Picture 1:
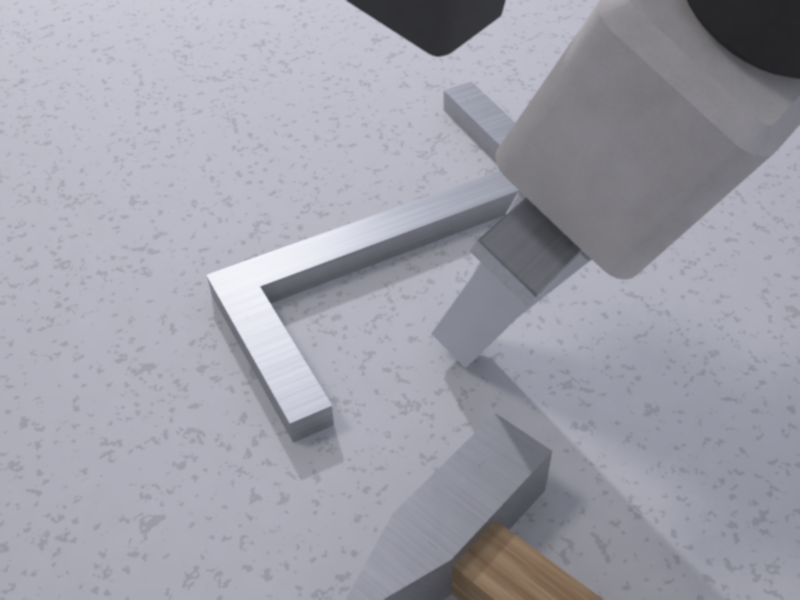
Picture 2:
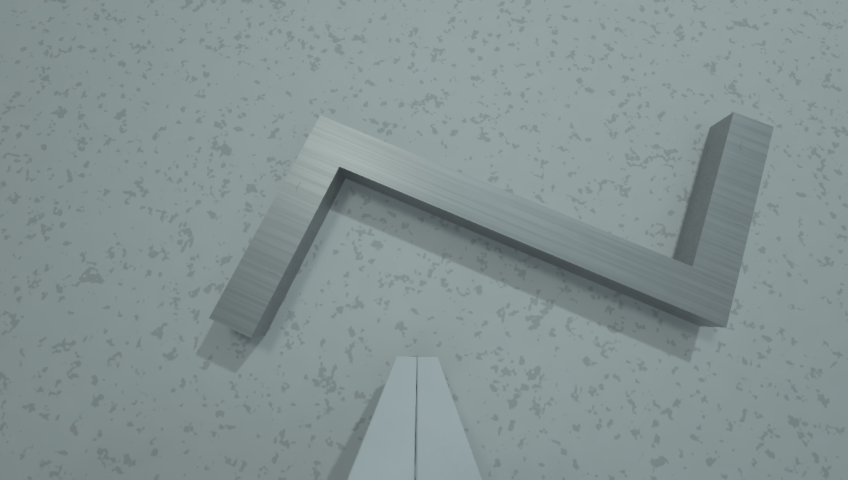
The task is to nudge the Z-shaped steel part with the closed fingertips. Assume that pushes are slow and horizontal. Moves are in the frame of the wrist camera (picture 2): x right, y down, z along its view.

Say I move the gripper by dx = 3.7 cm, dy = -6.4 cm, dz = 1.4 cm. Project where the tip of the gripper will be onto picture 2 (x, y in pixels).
(517, 191)

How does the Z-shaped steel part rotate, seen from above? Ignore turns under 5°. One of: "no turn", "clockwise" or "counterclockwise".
no turn
